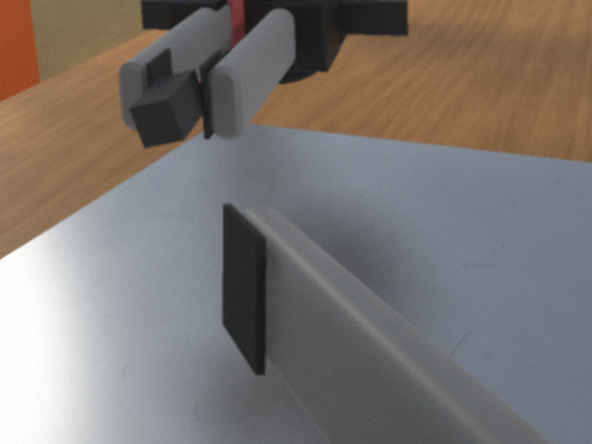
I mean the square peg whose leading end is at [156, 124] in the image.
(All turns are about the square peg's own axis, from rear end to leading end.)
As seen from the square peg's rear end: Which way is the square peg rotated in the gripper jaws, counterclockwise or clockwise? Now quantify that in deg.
Clockwise, 16.5°
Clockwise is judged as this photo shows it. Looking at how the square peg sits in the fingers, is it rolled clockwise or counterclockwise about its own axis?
Counterclockwise
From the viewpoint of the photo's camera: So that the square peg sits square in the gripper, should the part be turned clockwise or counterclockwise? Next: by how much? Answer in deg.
Clockwise, 16.5°
